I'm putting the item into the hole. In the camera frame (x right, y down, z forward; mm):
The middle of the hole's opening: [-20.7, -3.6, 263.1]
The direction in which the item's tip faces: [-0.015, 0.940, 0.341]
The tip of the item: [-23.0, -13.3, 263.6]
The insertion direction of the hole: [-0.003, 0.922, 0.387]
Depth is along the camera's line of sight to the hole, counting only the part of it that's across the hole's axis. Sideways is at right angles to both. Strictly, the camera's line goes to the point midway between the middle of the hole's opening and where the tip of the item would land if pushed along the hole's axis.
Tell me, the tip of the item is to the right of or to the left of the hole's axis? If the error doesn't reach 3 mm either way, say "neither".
neither

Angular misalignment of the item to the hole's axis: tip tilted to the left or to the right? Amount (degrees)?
1 degree left

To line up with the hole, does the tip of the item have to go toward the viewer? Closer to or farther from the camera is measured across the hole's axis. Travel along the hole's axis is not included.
yes

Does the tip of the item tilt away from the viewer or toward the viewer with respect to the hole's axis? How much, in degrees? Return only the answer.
3 degrees toward
